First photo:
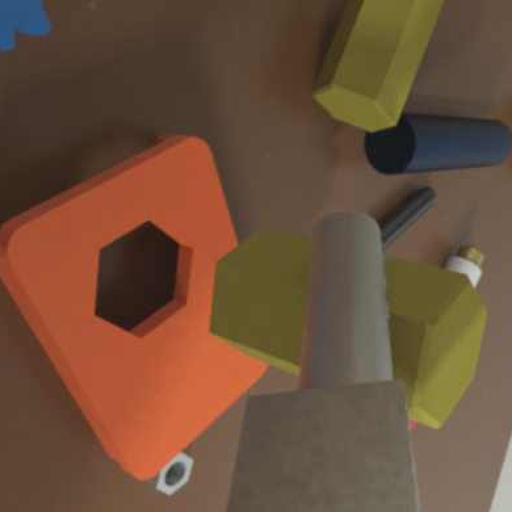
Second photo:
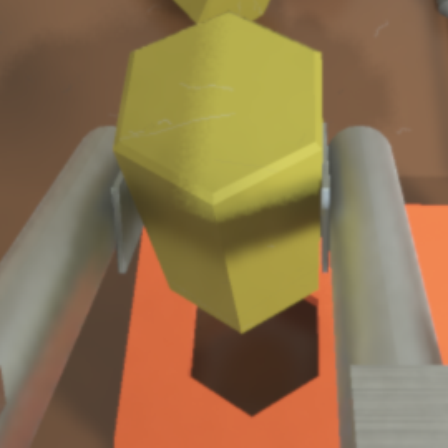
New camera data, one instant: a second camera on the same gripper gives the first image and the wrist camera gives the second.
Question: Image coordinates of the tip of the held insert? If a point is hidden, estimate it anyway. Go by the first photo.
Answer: (252, 291)
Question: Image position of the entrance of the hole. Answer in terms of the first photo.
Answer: (146, 279)
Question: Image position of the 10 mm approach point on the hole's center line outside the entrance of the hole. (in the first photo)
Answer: (167, 287)
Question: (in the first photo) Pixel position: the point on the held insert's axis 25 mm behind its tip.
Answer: (321, 313)
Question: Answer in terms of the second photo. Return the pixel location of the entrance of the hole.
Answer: (255, 336)
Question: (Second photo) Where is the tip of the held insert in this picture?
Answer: (246, 250)
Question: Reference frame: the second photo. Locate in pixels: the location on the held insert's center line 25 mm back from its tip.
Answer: (238, 202)
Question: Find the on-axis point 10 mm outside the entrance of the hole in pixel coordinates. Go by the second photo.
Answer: (253, 325)
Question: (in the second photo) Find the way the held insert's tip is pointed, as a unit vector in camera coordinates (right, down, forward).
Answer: [0.00, 0.61, 0.79]
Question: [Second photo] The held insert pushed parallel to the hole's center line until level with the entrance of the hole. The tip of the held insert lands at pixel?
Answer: (252, 301)
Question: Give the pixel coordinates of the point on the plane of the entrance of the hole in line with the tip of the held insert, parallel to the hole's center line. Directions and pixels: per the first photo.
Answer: (168, 261)
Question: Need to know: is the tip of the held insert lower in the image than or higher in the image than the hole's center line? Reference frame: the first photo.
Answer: higher
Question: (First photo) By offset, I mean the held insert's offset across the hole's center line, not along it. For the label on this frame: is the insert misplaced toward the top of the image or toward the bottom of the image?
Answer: Top
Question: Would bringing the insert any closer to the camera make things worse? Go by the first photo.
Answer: No
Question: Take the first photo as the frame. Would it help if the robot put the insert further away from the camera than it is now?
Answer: No
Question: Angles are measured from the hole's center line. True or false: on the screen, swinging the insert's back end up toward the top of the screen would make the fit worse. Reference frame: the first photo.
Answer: True
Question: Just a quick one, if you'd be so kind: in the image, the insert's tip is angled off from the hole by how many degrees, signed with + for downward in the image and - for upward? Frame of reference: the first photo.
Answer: +2.1°
